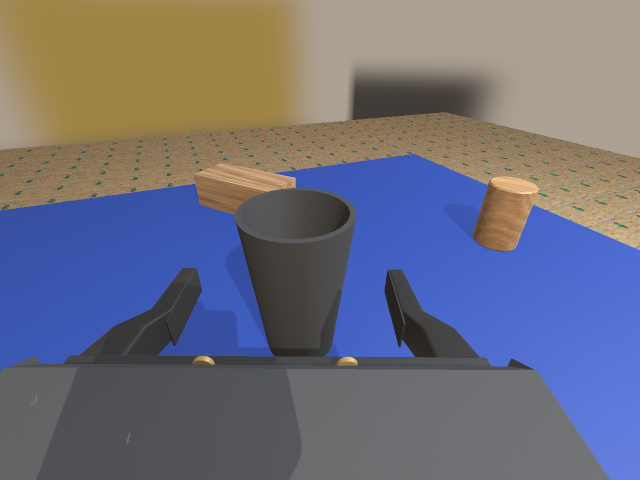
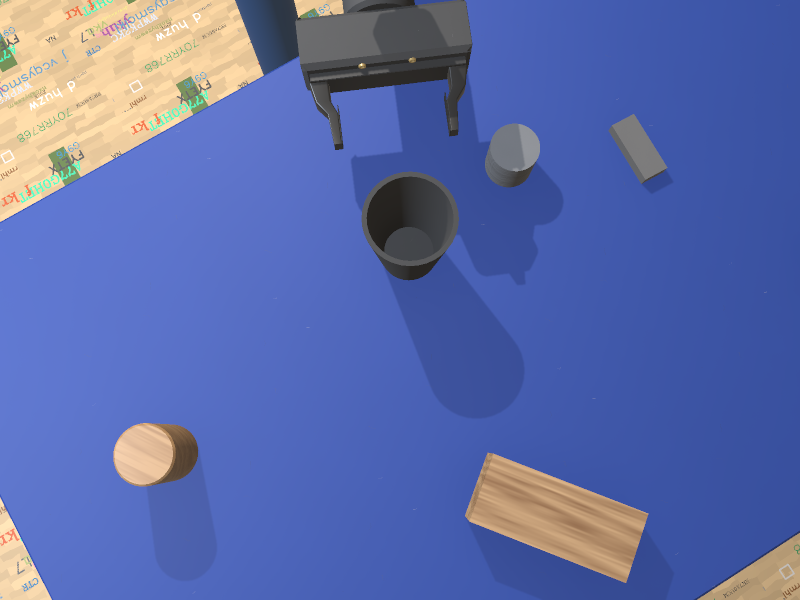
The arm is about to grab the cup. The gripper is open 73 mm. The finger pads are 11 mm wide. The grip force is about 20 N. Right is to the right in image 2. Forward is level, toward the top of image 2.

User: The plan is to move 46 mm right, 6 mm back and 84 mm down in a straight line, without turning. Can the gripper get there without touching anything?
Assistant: No
